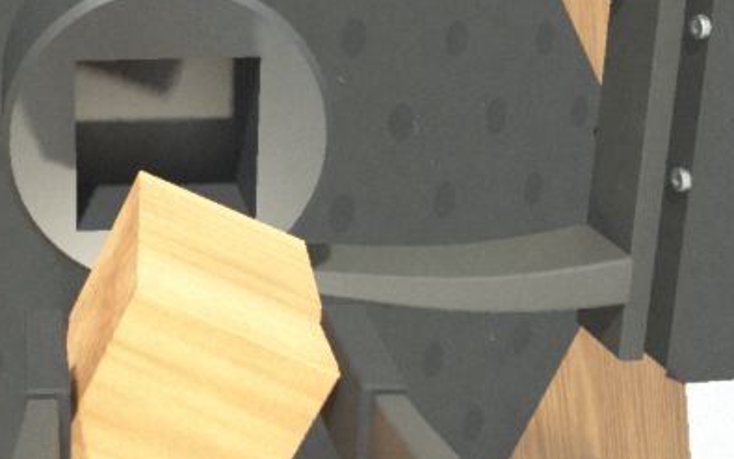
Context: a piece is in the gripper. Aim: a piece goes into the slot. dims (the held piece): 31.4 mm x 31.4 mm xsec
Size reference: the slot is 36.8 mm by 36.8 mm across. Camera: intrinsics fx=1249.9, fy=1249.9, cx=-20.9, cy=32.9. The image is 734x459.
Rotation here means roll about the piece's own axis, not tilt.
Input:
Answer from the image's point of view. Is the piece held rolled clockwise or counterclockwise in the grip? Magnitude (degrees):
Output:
Clockwise, 23.9°
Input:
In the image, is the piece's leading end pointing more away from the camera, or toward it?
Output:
Away
